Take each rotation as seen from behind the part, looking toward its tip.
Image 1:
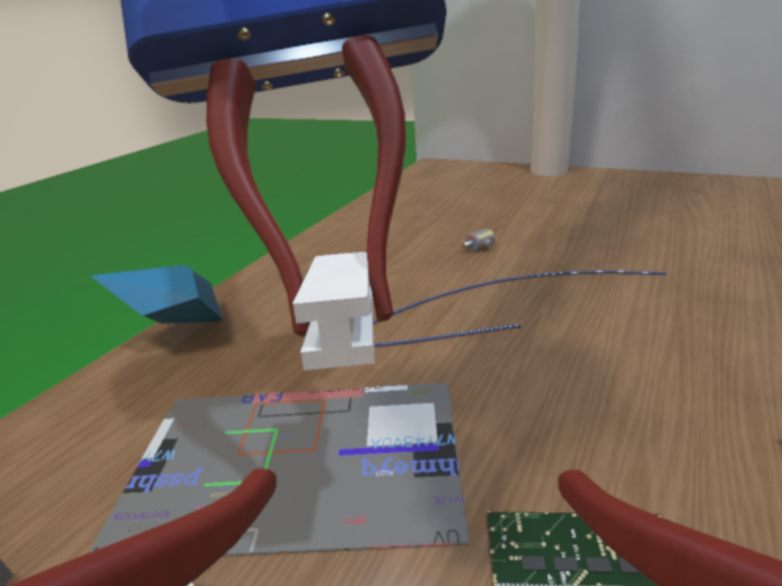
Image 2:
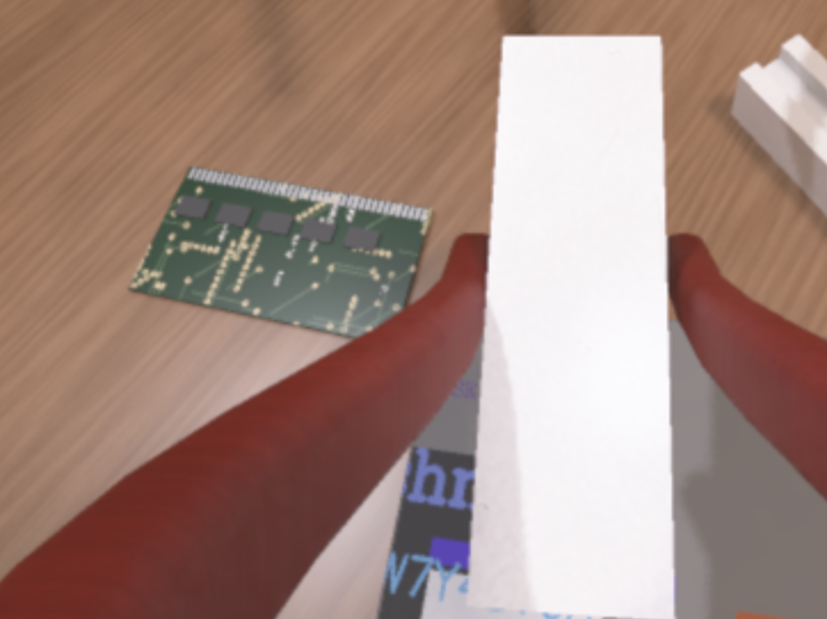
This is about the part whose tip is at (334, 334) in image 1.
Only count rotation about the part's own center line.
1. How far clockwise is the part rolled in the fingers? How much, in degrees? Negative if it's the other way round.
-5
